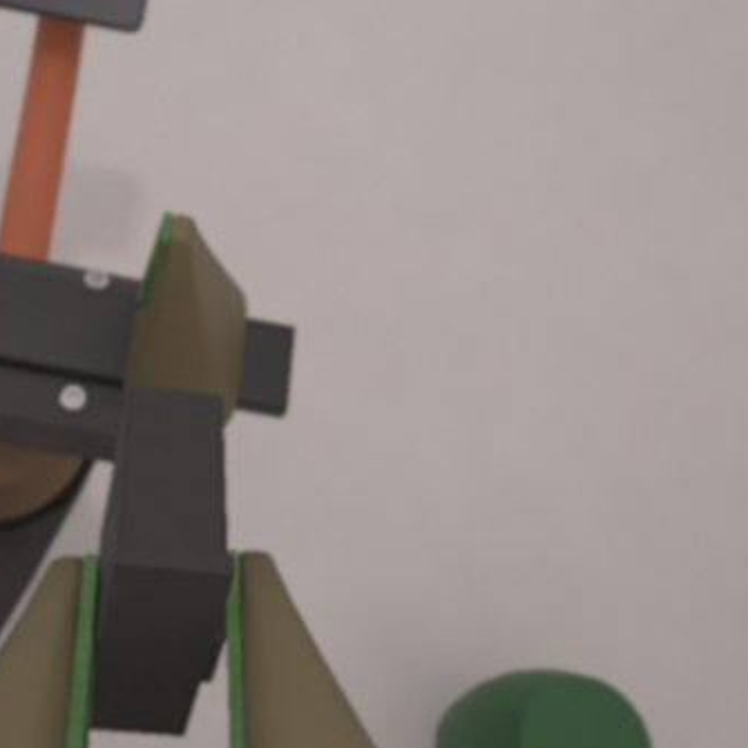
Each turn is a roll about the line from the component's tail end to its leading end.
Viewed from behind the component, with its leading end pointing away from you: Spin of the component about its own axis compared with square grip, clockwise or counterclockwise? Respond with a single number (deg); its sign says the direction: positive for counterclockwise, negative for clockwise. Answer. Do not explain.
-11

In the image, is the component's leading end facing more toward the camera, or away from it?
Away

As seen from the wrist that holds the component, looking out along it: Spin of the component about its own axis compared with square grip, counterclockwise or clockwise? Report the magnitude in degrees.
Clockwise, 11°

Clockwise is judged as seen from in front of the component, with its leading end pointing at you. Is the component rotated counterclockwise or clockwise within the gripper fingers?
Counterclockwise

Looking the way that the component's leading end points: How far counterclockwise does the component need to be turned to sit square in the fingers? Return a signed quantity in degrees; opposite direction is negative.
11
